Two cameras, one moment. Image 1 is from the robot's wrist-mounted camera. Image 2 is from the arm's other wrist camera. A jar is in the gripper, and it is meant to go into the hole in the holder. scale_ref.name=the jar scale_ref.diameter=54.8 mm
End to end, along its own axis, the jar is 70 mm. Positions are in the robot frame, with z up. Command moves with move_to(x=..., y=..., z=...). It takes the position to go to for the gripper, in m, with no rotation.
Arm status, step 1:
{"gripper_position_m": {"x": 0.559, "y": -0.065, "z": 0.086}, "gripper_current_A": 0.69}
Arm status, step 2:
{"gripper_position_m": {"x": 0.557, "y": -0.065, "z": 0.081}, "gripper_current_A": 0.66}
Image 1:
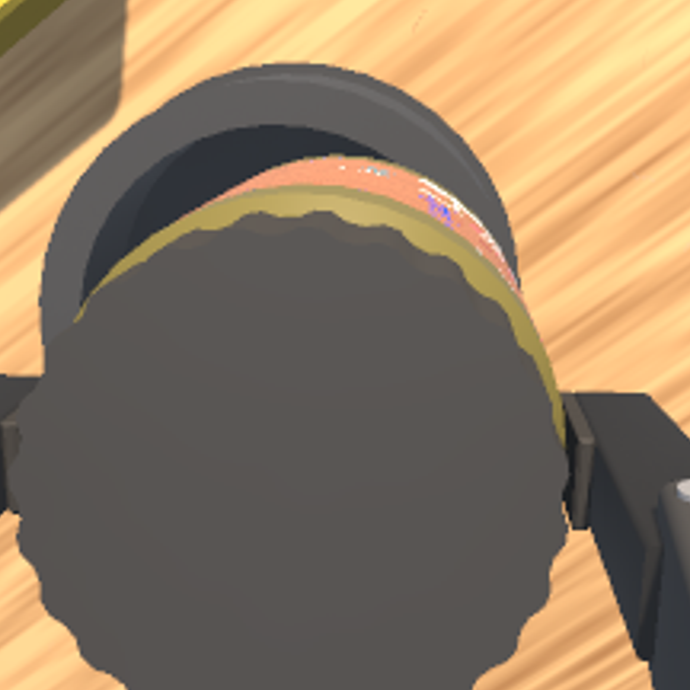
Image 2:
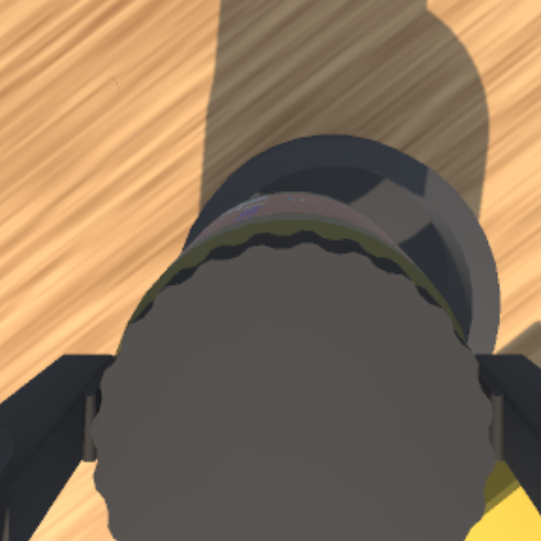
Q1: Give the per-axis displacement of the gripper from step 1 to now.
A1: {"x": -0.002, "y": 0.000, "z": -0.005}
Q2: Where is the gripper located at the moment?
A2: {"x": 0.557, "y": -0.065, "z": 0.081}
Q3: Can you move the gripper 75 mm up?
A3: move_to(x=0.557, y=-0.065, z=0.156)
